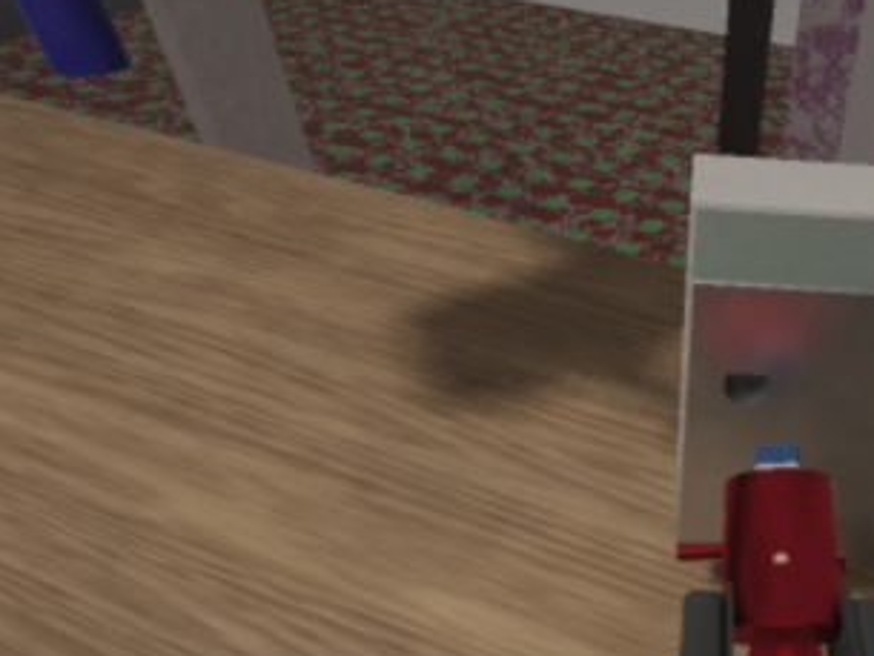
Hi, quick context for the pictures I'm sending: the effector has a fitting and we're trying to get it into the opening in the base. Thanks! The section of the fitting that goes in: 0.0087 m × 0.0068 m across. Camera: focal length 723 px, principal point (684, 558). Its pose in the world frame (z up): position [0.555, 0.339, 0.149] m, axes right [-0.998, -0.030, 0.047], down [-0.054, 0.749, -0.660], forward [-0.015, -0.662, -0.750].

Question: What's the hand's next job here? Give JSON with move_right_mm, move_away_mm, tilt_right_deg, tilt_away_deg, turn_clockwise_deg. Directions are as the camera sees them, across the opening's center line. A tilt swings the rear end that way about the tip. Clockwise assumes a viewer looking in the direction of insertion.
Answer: {"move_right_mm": -5.1, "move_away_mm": -7.7, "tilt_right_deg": 1, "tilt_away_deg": -6, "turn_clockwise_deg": 9}
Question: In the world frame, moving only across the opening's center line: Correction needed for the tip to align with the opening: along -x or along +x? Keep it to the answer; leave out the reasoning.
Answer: +x
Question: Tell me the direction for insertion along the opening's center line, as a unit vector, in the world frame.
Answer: [-0.01, -1.00, 0.00]
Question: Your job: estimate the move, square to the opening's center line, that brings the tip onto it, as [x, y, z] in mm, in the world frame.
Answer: [6.3, 0.0, 6.8]
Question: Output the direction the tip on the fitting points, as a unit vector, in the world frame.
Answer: [-0.01, -0.99, 0.11]
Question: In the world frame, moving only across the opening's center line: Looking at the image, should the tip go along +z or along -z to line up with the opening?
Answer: +z
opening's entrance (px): (746, 385)
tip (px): (776, 454)
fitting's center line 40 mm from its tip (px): (783, 639)
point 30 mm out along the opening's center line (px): (749, 492)
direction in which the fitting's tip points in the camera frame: [0.04, -0.81, 0.58]
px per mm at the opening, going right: 5.2
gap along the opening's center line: 11.6 mm
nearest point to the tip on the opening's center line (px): (747, 423)
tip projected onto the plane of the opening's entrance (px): (773, 416)
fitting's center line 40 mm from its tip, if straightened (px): (788, 625)
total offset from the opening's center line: 9.3 mm
